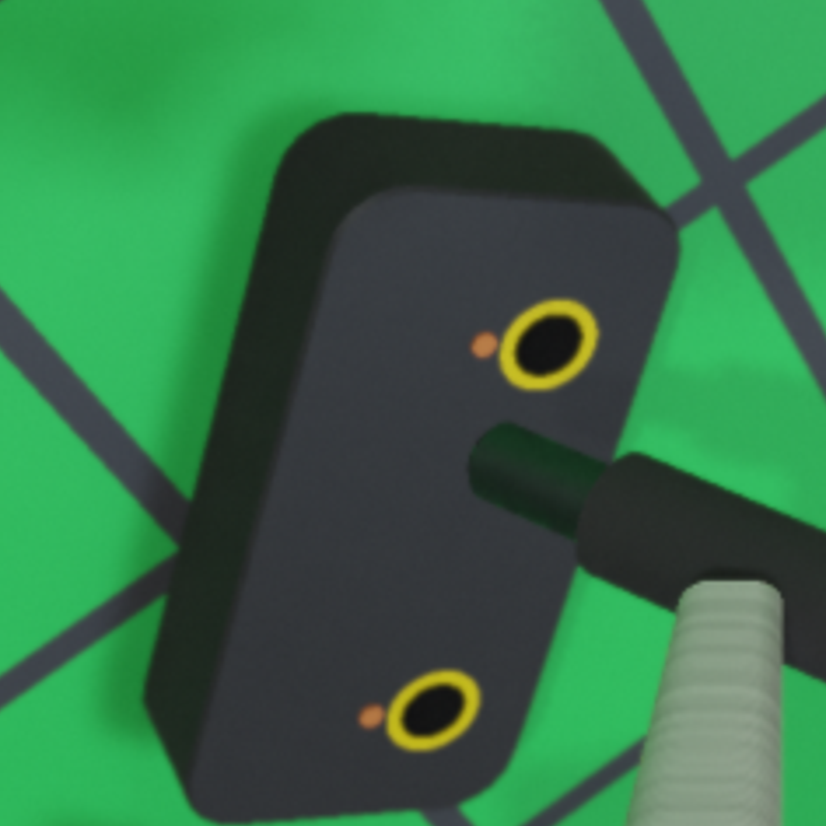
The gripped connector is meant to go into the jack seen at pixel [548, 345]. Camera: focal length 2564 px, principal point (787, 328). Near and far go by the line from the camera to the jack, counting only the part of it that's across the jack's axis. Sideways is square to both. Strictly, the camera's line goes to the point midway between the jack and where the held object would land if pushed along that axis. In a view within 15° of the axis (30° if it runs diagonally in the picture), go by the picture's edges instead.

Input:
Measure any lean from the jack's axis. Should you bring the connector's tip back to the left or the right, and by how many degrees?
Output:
The right, 25°

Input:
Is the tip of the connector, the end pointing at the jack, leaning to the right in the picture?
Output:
No

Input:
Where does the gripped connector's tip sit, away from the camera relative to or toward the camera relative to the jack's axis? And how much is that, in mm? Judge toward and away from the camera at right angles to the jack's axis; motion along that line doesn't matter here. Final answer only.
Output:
toward, 20 mm

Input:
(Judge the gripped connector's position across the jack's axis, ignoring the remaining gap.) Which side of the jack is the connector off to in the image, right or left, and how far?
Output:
Left, 8 mm

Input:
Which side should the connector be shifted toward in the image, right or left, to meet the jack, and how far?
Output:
Right, 8 mm
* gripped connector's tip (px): (486, 456)
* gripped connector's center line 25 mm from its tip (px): (795, 592)
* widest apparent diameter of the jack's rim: 77 px
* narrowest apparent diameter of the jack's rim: 58 px
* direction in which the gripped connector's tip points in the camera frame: [-0.82, -0.32, 0.47]
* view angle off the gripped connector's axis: 57°
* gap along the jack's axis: 29 mm
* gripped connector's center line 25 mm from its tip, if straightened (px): (645, 685)
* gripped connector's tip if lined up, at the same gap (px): (705, 548)
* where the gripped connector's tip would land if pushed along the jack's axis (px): (341, 247)
